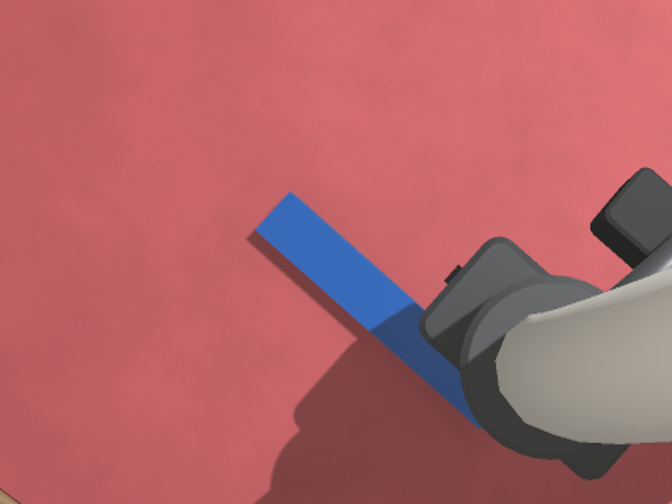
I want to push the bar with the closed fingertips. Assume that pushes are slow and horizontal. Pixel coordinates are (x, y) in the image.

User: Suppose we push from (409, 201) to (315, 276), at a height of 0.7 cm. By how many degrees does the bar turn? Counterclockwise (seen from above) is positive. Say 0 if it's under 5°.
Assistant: 24
